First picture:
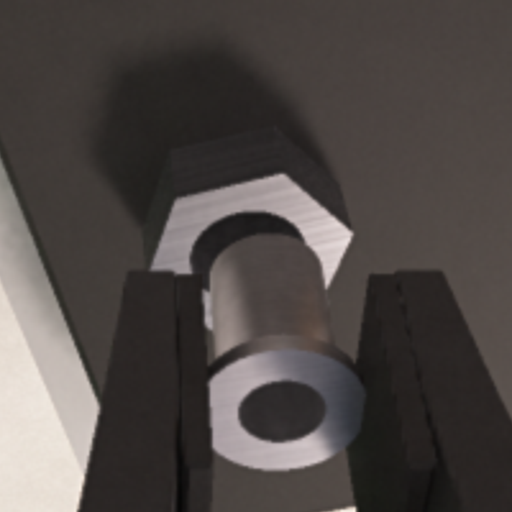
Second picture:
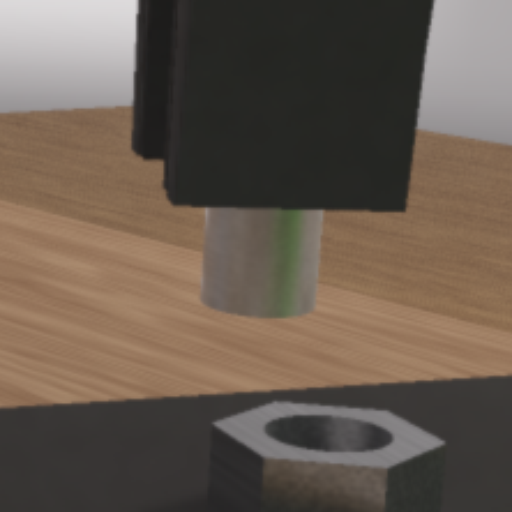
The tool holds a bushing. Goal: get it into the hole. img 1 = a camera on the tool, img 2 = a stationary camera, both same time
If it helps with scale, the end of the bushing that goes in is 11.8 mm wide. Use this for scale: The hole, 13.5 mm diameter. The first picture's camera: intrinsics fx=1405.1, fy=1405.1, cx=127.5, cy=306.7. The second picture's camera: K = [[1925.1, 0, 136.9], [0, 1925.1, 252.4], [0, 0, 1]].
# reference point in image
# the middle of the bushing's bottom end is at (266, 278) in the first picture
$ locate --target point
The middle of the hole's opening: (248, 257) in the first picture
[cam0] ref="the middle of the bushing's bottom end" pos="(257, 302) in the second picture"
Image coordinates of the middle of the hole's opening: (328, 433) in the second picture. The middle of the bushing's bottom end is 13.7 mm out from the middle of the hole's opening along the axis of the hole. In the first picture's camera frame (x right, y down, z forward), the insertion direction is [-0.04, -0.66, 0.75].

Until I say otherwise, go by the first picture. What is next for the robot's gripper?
Tilt the bushing's tail end 2 deg right, pivoting on its tip. Shift the bushing 2 mm left and 8 mm away from the camera. Then push it straight in.
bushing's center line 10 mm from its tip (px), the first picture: (273, 343)
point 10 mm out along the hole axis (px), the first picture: (258, 315)
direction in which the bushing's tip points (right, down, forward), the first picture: [0.00, -0.66, 0.75]
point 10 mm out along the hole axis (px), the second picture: (335, 339)
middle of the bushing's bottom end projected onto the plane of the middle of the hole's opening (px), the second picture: (249, 432)
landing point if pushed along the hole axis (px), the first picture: (251, 198)
